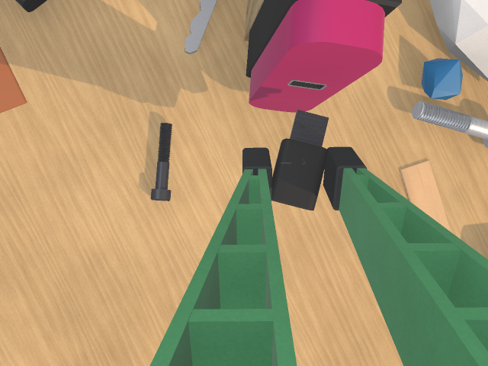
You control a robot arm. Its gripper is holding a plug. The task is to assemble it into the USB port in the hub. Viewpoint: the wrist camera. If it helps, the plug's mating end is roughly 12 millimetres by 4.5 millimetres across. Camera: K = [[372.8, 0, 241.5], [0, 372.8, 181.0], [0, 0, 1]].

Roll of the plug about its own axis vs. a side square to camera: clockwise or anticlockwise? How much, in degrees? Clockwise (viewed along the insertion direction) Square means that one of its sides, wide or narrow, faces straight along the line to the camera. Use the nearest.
clockwise, 6 deg
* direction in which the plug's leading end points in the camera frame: [0.25, -0.96, 0.09]
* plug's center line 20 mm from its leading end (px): (299, 166)
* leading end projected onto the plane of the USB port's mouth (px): (314, 83)
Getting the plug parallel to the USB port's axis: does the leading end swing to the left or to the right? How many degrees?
left, 10 deg
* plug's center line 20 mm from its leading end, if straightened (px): (308, 167)
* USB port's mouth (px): (307, 85)
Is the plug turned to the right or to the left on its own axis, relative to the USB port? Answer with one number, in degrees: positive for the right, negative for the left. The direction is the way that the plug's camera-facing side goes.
-11
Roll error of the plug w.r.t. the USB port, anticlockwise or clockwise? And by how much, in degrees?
anticlockwise, 11 deg
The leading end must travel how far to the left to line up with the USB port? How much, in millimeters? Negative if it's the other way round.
3
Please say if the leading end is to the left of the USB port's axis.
no
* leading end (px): (312, 115)
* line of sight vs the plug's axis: 72 deg
